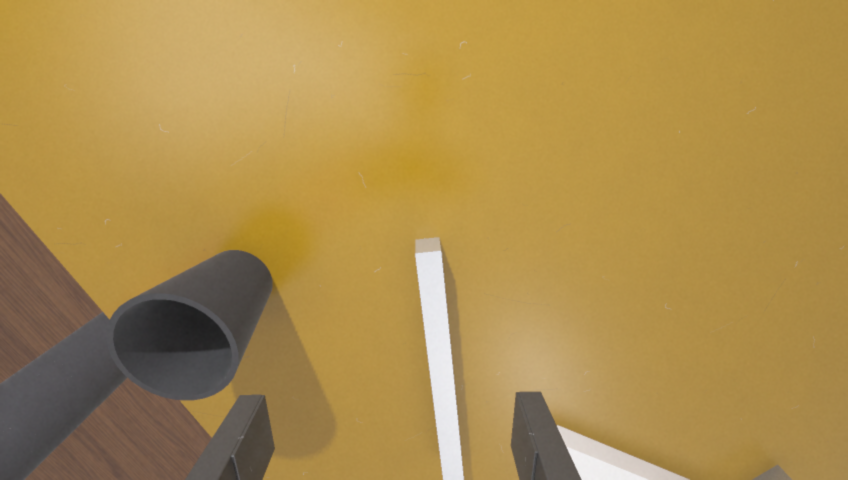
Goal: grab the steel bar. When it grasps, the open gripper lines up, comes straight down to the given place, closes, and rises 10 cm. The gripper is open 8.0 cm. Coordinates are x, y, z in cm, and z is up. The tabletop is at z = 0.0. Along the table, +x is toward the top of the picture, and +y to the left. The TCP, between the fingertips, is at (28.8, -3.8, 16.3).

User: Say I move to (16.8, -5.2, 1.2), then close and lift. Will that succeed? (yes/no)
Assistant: yes

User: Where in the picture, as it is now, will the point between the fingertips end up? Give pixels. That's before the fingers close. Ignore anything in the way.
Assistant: (426, 388)

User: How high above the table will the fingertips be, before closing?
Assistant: 1.2 cm
